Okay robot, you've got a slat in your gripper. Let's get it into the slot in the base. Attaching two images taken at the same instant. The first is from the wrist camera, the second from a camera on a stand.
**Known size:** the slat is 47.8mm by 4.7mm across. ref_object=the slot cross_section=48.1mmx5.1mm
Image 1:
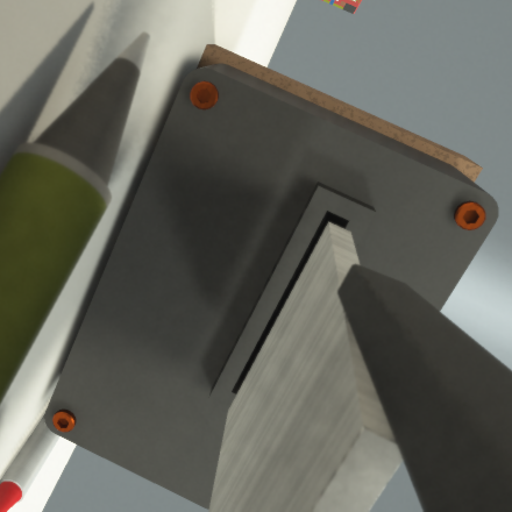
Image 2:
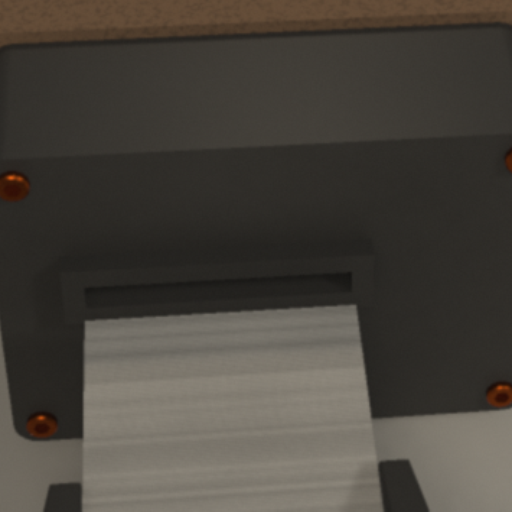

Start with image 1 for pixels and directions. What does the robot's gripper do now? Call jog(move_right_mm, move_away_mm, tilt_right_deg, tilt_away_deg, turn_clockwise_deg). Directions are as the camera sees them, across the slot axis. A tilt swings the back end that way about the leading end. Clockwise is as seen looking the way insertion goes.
jog(0.1, 0.0, 0, 0, 0)
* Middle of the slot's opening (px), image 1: (287, 311)
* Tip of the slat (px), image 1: (285, 326)
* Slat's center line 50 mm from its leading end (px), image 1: (279, 473)
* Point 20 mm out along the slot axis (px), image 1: (285, 351)
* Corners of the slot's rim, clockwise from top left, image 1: (327, 210), (349, 220), (251, 401), (231, 391)
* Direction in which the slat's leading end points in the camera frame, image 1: [0.19, -0.27, 0.94]
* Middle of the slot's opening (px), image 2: (219, 290)
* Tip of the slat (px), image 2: (221, 321)
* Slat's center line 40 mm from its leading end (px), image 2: (232, 495)
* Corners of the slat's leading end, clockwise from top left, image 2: (85, 320), (355, 304), (355, 323), (86, 339)
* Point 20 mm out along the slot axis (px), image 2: (224, 370)
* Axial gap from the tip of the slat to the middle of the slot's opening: 8.1 mm
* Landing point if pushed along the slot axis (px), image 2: (219, 290)
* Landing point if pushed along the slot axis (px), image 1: (286, 311)
